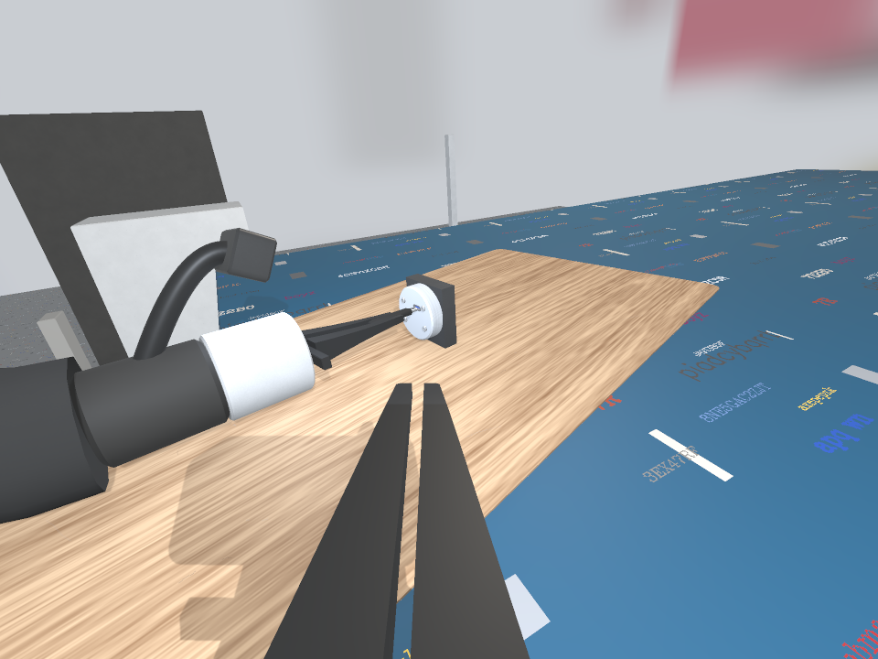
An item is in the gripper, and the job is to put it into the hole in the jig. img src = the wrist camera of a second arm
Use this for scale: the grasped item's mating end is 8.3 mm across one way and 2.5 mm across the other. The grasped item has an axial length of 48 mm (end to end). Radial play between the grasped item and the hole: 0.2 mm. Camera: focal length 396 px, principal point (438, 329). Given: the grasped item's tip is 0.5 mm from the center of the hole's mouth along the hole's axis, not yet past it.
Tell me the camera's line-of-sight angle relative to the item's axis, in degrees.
53
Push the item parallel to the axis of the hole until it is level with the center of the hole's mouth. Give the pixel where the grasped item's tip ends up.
(415, 309)
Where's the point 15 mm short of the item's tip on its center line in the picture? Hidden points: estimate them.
(401, 313)
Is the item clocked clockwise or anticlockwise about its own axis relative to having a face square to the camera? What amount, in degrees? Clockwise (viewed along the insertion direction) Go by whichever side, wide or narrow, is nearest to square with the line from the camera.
Unclear from this view: somewhere between 24° clockwise and 22° anticlockwise. A closer look or another angle would help.
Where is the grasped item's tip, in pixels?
(414, 309)
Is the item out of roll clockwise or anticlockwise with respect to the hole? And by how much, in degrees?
Can't tell exactly from this view: probably between 13° clockwise and 32° anticlockwise. A closer look or another angle would help.
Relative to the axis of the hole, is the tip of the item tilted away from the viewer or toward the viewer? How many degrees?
5° away
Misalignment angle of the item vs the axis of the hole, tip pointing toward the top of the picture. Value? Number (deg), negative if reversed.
0
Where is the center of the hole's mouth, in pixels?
(416, 307)
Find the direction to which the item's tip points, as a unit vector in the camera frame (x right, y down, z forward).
[0.71, -0.29, 0.64]
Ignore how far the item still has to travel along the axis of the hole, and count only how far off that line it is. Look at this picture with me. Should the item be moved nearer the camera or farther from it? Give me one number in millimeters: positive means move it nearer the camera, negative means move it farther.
+4 mm
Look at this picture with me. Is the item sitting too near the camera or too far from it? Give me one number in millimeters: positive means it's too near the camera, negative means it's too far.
-4 mm
